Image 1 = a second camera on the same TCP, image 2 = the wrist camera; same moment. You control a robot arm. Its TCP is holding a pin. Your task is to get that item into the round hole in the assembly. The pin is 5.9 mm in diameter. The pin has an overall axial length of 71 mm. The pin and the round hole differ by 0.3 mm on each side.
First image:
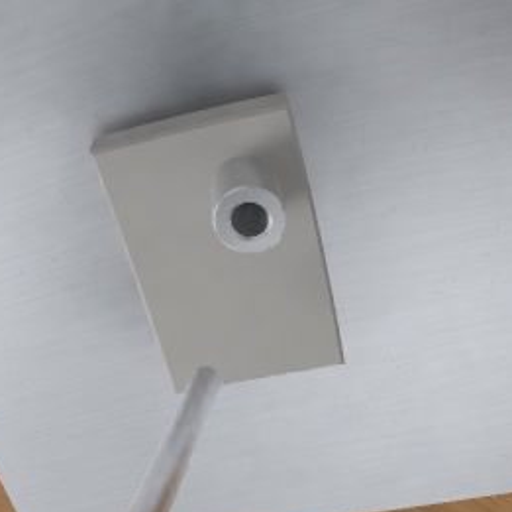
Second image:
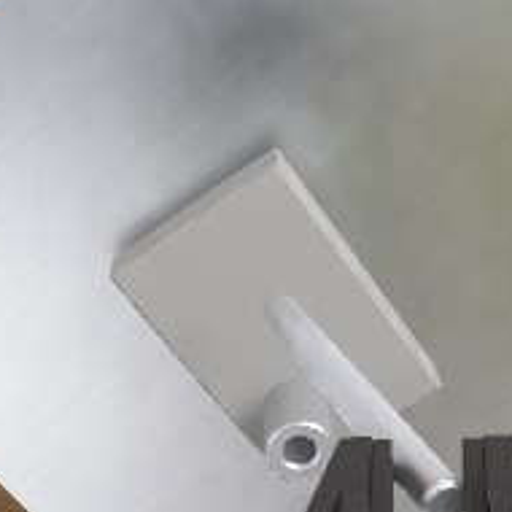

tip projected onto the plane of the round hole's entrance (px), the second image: [277, 301]
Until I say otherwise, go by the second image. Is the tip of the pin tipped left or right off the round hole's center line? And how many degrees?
left, 13 deg
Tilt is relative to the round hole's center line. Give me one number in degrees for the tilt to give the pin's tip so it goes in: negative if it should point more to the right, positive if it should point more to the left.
-13°
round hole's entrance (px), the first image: [250, 221]
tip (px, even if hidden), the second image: [278, 309]
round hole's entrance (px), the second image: [300, 452]
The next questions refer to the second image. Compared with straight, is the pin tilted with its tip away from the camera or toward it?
It's tilted with its tip away from the camera.
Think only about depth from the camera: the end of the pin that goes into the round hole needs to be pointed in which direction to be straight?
Toward the camera
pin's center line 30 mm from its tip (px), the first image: [161, 484]
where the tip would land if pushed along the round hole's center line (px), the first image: [208, 368]
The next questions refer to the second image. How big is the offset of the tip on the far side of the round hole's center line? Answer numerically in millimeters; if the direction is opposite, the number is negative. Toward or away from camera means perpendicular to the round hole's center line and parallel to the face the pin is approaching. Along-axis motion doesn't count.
-30.7
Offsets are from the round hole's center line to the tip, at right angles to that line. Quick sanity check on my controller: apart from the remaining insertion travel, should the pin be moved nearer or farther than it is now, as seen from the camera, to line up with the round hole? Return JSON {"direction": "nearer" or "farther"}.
{"direction": "farther"}
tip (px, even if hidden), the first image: [208, 377]
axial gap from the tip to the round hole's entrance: 3.2 mm
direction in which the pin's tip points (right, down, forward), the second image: [-0.39, -0.40, 0.83]
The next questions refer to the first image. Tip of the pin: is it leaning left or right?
Right.
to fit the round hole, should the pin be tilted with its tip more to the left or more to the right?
left
